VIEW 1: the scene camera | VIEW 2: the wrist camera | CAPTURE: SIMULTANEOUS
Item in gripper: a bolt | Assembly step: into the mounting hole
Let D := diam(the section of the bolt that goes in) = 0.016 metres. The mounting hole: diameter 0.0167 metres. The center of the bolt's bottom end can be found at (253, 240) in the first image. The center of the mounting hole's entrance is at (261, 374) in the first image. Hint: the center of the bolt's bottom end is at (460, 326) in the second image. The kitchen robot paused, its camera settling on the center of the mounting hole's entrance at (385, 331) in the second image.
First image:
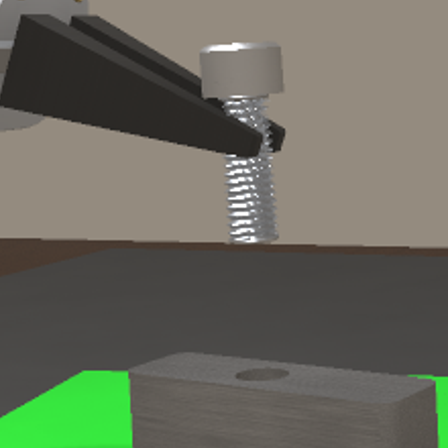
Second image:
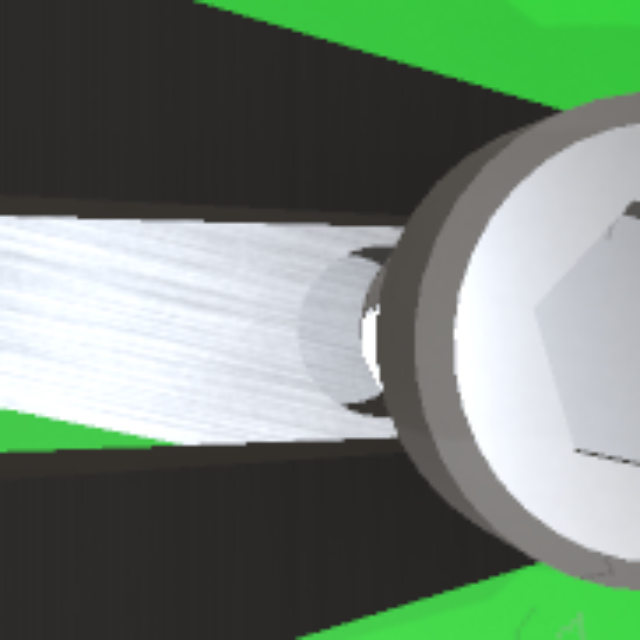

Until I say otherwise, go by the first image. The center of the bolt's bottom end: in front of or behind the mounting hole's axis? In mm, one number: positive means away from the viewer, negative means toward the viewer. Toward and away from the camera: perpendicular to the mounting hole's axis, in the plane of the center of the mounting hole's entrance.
1

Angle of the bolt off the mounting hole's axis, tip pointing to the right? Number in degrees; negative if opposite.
1

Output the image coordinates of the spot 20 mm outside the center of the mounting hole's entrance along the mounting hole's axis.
(258, 309)

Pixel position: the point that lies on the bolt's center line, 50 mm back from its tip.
(242, 76)

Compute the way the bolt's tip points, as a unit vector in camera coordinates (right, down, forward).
[0.07, 1.00, 0.05]

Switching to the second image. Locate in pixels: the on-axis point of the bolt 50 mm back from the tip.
(623, 338)

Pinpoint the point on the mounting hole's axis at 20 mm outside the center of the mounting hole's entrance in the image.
(421, 332)

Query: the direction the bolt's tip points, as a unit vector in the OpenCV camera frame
[-0.35, -0.01, 0.94]

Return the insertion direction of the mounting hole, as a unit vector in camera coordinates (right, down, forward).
[-0.37, 0.00, 0.93]

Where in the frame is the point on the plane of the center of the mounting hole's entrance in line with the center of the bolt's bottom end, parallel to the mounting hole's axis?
(379, 325)

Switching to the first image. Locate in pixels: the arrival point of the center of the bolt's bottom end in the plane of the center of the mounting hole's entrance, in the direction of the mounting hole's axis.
(261, 373)
